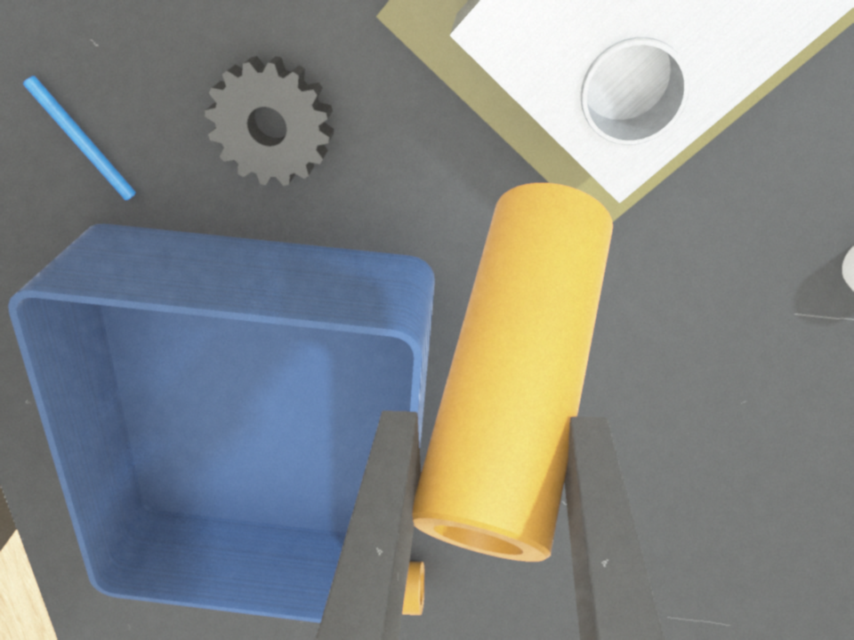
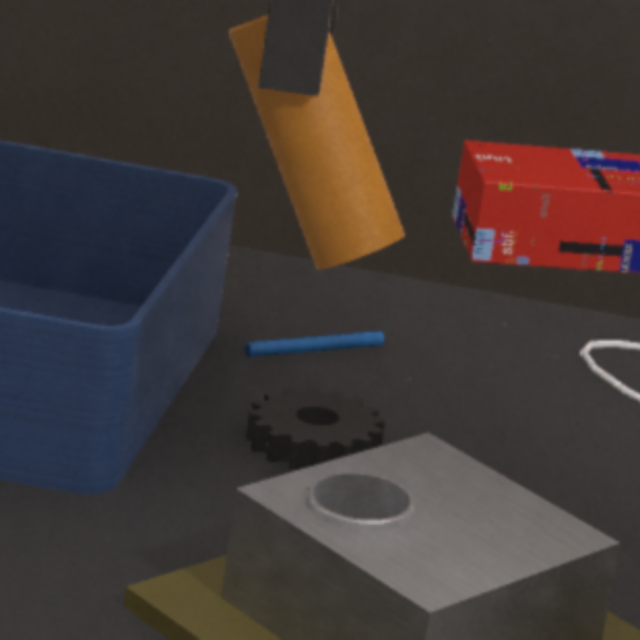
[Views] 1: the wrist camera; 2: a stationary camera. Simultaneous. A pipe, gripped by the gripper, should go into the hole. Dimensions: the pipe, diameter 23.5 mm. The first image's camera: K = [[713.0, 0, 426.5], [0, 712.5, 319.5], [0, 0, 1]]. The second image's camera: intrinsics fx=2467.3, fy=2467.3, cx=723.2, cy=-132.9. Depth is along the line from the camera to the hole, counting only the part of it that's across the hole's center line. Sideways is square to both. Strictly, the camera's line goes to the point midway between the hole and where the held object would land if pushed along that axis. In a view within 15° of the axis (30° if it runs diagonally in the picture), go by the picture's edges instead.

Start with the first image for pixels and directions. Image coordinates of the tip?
[552, 220]
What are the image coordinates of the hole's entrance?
[635, 94]
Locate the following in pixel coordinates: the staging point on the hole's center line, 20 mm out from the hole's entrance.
[648, 118]
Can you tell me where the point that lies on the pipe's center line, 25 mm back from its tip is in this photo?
[527, 329]
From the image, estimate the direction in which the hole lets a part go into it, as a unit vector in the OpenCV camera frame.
[0.09, -0.54, 0.84]
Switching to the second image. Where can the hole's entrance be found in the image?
[361, 496]
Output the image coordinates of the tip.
[360, 251]
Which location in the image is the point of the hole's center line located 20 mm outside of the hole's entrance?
[373, 421]
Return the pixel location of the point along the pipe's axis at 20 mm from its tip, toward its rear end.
[333, 177]
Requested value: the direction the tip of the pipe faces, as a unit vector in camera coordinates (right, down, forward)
[0.35, 0.94, 0.00]
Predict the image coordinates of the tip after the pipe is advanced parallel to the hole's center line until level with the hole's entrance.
[330, 450]
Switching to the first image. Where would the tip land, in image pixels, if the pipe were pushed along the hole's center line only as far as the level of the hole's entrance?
[540, 133]
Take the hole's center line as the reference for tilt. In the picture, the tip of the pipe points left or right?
right
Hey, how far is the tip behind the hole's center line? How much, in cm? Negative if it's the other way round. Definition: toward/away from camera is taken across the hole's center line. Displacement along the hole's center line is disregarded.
+0.05
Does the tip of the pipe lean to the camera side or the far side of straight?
It leans to the camera side, by 23.8°.
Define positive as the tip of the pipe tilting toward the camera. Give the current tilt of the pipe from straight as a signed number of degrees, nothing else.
23.8
